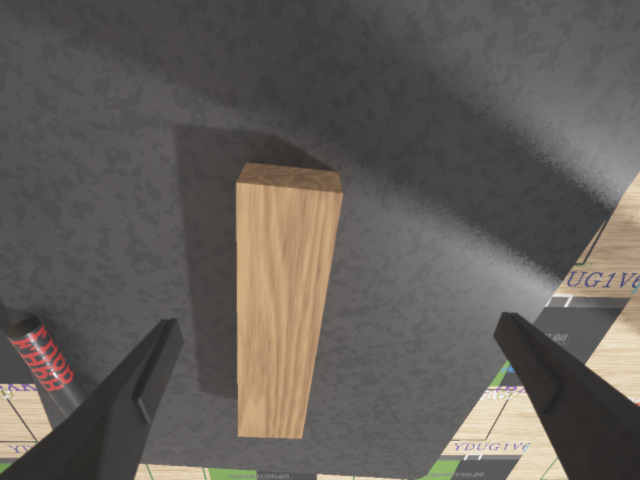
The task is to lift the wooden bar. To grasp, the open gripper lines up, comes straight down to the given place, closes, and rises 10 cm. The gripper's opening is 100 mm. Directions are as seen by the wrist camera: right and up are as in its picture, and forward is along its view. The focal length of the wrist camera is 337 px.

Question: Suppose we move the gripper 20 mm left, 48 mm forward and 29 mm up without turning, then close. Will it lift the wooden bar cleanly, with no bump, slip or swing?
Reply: Yes.

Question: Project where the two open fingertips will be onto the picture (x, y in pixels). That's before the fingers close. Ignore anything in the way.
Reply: (182, 237) and (399, 234)

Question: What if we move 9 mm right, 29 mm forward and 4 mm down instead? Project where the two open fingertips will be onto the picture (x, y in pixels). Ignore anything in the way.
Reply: (233, 319) and (480, 315)

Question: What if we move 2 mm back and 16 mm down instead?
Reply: (178, 384) and (499, 376)
